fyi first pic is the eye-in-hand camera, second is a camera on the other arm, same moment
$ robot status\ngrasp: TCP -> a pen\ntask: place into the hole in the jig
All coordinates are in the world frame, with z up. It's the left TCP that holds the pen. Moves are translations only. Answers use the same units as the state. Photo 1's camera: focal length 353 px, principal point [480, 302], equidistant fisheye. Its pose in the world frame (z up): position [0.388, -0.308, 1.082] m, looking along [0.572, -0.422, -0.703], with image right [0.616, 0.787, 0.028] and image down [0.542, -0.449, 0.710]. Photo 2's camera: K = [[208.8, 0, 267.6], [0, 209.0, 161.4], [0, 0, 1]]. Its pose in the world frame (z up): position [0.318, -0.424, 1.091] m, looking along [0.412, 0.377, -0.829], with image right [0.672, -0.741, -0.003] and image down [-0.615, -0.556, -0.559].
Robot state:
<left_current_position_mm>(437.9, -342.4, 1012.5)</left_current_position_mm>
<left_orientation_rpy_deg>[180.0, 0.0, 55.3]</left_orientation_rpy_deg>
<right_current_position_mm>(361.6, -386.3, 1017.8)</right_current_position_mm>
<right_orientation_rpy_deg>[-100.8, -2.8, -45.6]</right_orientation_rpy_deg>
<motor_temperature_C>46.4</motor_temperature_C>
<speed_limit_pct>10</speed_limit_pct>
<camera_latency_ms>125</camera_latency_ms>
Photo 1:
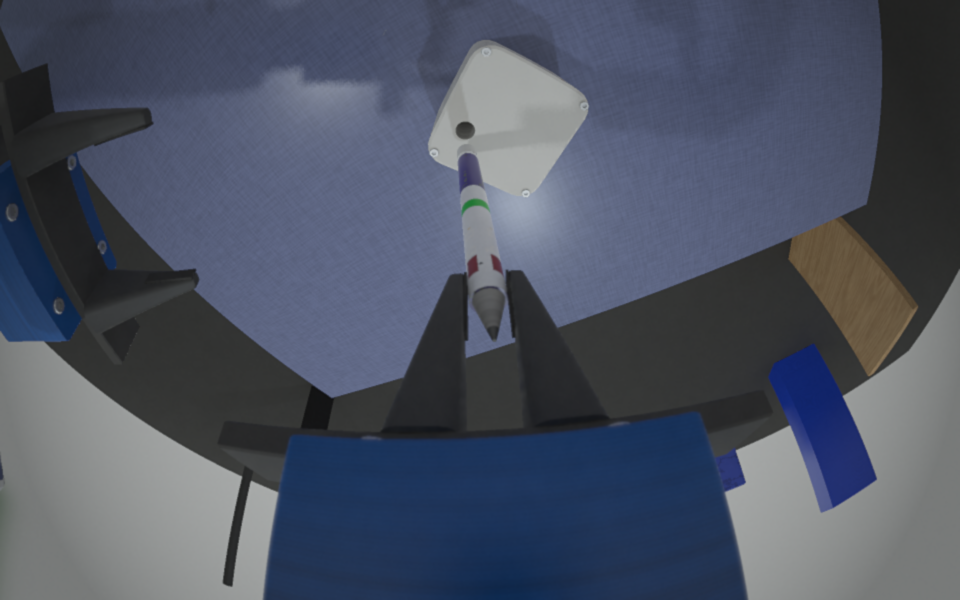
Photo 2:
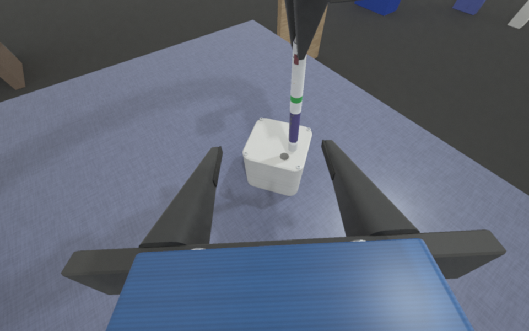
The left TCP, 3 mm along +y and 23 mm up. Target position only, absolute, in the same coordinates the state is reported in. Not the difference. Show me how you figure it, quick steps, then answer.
Now at (437.9, -342.4, 1012.5)
Move by (0.0, 3.0, 23.0)
x: 437.9 + 0.0 = 437.9
y: -342.4 + 3.0 = -339.4
z: 1012.5 + 23.0 = 1035.5
Answer: (437.9, -339.4, 1035.5)
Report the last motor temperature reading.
46.4 C
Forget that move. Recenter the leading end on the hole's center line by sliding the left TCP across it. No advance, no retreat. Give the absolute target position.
(430.9, -337.6, 1012.5)
